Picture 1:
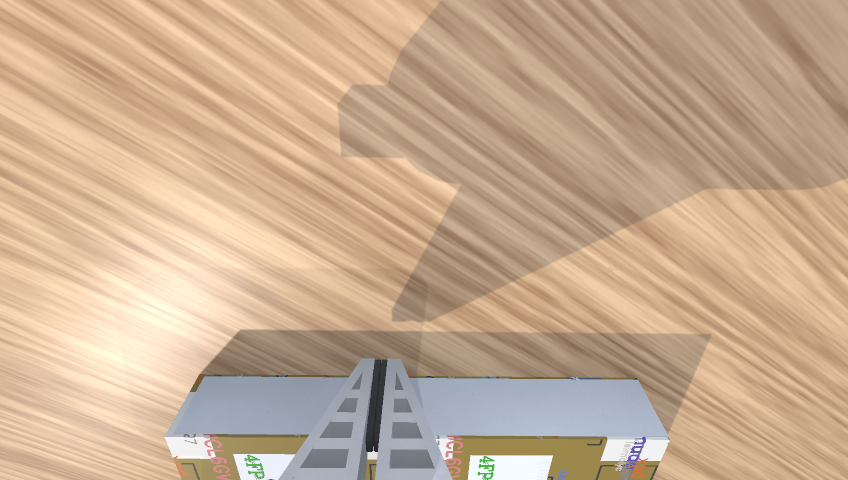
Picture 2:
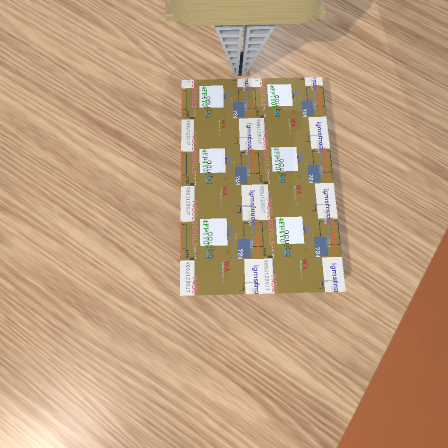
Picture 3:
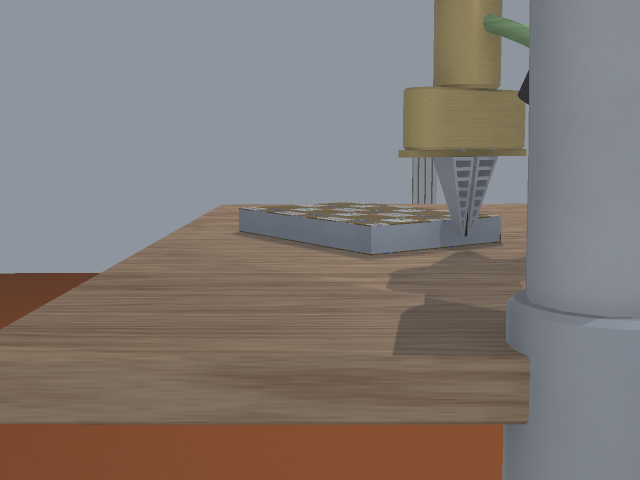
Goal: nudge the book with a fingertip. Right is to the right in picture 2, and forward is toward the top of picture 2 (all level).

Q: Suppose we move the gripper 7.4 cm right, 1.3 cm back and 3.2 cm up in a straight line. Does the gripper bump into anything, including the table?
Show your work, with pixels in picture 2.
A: Path of the gripper's tip: (239, 74) to (317, 60)
Height above the table: 1.1 cm to 4.4 cm
Nothing is in the way.
Answer: No.
